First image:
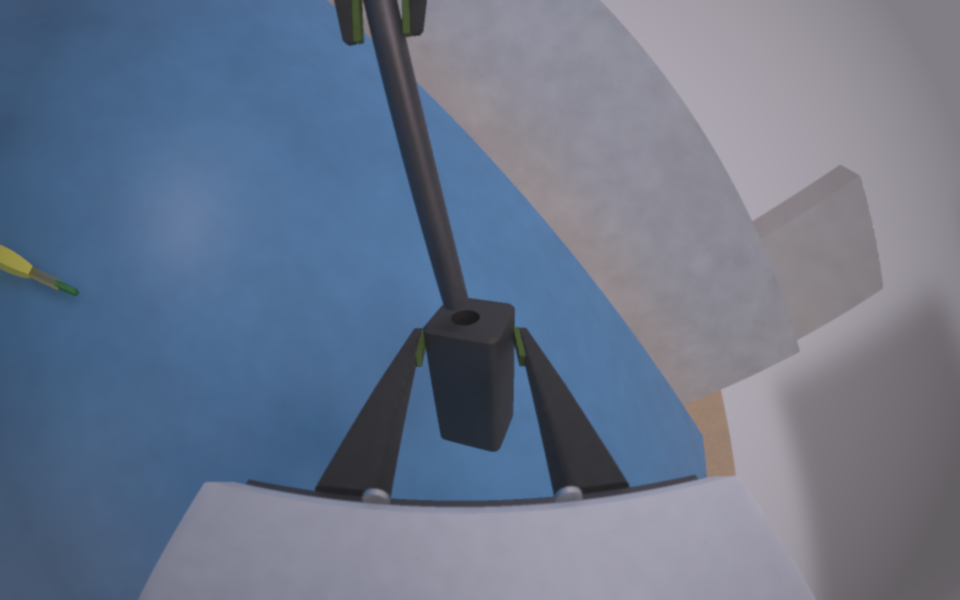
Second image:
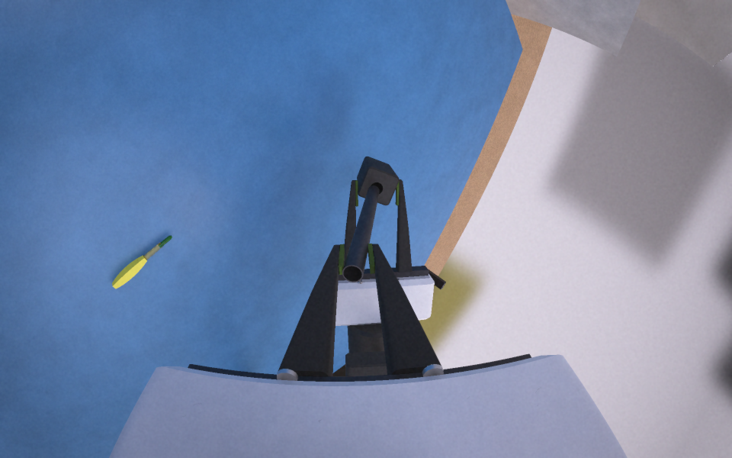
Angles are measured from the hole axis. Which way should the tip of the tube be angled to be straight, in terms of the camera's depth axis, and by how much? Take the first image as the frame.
Toward the camera, 3.0°
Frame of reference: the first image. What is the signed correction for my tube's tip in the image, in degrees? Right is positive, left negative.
-8.7°
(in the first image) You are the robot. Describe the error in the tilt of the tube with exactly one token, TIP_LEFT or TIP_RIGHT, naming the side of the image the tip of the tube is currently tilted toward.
TIP_RIGHT
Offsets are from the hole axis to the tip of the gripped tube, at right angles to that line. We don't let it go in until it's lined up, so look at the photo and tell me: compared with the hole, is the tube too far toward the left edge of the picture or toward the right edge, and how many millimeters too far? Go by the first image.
Toward the left edge, 2.9 mm
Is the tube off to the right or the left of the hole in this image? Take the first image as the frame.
The left
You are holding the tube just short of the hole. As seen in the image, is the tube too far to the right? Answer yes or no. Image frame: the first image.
No
